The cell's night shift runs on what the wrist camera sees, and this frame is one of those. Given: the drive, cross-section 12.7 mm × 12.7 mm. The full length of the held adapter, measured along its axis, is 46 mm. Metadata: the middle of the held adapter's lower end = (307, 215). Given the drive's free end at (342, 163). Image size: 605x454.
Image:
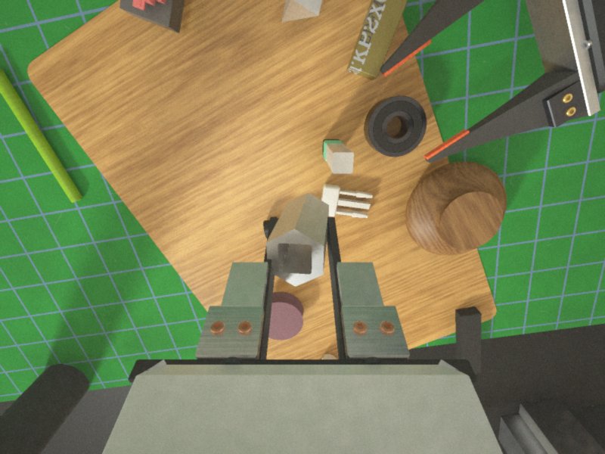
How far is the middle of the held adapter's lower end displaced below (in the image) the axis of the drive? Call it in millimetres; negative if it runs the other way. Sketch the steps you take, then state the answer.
Leading end at (307, 215), drive at (342, 163)
Gap along the axis ≈ 34.1 mm
Pushed straight on, it lands at (306, 197)
Its miss has a component of 34.5 px toward the bottom of the picture
Scale that way ≈ 1.59 px/mm
Offset = 34.5 / 1.59 = 21.7 mm
Final answer: 21.7

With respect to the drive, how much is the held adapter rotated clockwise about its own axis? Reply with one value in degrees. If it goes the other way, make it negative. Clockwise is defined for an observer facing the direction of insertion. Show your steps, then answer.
Across its leading end, its midline runs from (287, 214) to (328, 216)
Matched to the drive, that would run from (287, 214) to (328, 216)
So it's rolled about 0°
Final answer: 0

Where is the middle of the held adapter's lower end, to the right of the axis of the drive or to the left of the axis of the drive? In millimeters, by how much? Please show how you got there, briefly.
Leading end at (307, 215), drive at (342, 163)
Gap along the axis ≈ 34.1 mm
Pushed straight on, it lands at (306, 197)
Its miss has a component of 35.0 px to the left
Scale that way ≈ 1.6 px/mm
Offset = 35.0 / 1.6 = 21.9 mm
Final answer: left, 21.9 mm

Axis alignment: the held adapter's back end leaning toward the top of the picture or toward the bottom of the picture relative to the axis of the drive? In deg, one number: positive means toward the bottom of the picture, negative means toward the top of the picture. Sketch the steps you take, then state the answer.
Leading end at (307, 215)
30 mm back along its center line: (300, 240)
If it were straight, that would be at (309, 238)
The difference has a component of 2.4 px toward the bottom of the picture
At about 2.1 px/mm, that's 2.4 / 2.1 = 1.1 mm
Its back end leans asin(1.1 / 30) = 2° that way, so its leading end points toward the top of the picture
Final answer: 2

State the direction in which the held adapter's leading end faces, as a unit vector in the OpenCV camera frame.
[0.13, -0.40, 0.91]

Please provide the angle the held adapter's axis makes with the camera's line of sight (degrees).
22°
